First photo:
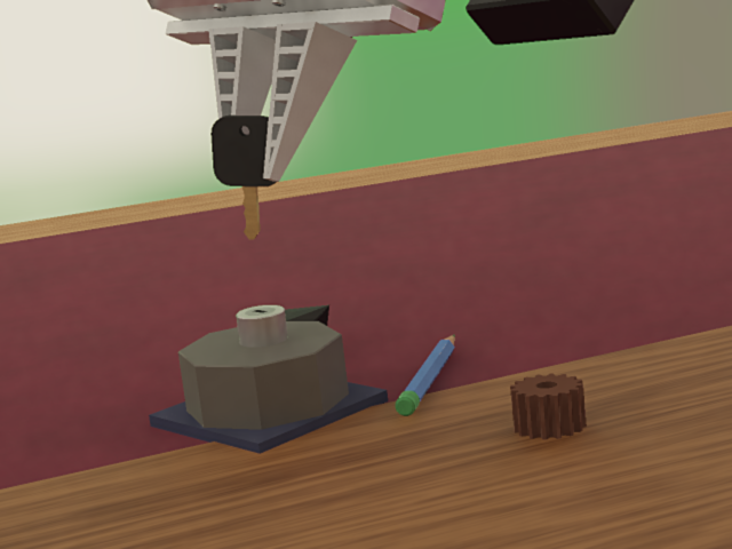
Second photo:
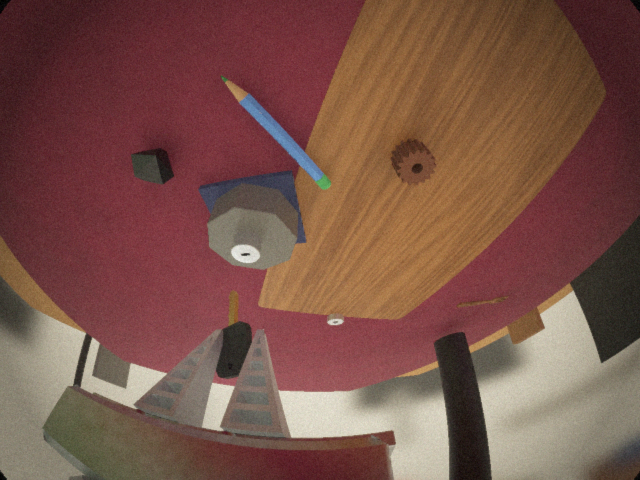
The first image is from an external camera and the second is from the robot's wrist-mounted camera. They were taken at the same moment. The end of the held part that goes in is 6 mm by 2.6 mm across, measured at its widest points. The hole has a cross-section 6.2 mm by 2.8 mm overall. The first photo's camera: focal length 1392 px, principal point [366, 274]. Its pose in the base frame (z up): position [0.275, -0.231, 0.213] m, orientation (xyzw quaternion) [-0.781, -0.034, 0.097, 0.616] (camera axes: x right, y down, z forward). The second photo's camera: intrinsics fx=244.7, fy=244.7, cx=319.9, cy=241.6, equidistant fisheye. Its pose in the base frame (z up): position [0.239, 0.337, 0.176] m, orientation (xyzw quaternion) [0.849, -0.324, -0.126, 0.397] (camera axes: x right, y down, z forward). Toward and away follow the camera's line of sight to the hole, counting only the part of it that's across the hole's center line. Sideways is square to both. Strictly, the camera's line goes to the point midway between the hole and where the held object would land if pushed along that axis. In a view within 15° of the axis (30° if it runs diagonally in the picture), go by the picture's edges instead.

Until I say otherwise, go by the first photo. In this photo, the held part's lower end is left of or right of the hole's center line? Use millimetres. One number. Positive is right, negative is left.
0.7
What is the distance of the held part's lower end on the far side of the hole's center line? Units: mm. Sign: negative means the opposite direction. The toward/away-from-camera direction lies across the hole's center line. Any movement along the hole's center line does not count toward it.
3.3
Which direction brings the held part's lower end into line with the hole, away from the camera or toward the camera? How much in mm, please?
3.3 mm toward
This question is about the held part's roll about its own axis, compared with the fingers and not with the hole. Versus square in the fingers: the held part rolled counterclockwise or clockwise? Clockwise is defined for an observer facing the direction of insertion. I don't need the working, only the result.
counterclockwise
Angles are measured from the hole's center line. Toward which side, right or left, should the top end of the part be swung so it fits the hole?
left
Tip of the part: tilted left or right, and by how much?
Left by 3.8°
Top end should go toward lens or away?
away
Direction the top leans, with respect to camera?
Toward the camera.
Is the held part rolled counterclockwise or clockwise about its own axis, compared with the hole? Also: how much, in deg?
31.2 deg counterclockwise
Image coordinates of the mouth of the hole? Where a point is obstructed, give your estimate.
[260, 311]
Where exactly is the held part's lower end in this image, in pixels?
[252, 238]
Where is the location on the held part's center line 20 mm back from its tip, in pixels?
[249, 188]
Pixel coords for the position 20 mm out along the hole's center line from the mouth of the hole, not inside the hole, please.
[253, 261]
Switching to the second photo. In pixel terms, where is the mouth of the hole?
[245, 254]
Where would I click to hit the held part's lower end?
[233, 291]
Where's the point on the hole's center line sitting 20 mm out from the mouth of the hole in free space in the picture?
[240, 281]
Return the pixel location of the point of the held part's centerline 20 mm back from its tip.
[232, 324]
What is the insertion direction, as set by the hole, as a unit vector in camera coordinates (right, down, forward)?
[-0.04, -0.76, 0.65]
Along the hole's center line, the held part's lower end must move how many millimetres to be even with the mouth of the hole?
28.4 mm
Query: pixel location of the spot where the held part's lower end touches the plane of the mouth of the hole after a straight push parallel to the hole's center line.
[241, 252]
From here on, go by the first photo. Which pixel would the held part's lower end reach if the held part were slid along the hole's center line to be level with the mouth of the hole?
[261, 309]
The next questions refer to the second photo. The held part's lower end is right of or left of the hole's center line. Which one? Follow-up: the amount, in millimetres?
3.1 mm left
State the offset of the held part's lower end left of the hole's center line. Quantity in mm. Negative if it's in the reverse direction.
3.1
